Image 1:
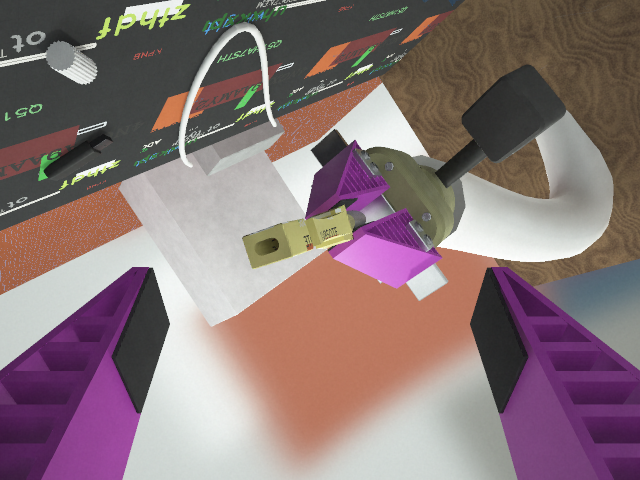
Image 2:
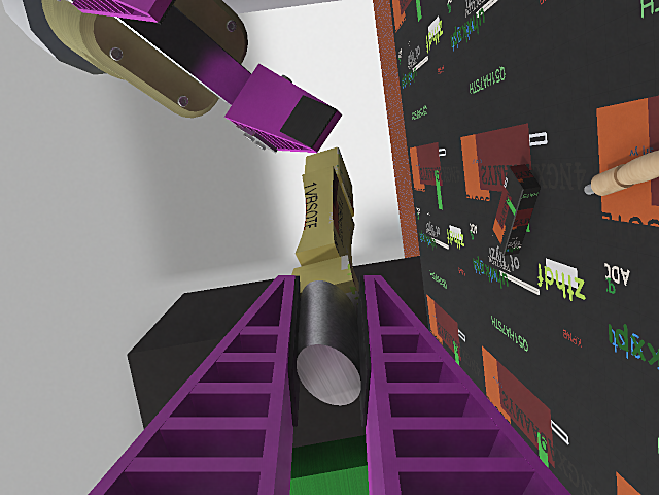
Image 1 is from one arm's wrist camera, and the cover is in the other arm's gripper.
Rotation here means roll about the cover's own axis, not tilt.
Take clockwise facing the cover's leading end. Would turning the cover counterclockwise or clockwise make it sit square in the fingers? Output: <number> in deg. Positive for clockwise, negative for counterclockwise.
-18
